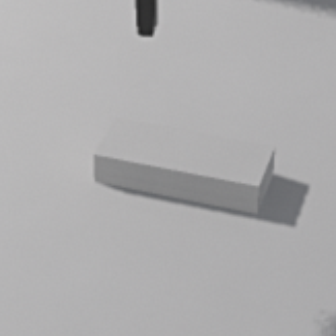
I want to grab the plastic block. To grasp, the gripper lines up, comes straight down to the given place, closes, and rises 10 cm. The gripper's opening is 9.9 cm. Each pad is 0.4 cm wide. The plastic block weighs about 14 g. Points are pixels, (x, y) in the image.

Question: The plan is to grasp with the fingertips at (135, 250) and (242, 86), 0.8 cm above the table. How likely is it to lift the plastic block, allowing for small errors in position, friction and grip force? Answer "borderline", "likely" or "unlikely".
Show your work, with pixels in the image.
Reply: Way in: clear.
The fingers overlap it by 0.4 cm from their tips.
Width at the pads: 2.2 cm
Once gripped, the pads press on it about 5° from head-on.
Weight: about 14 g
Center of mass: (184, 164), 0.3 cm horizontally from the middle of where it's gripped
The pads can hold that.
Answer: likely
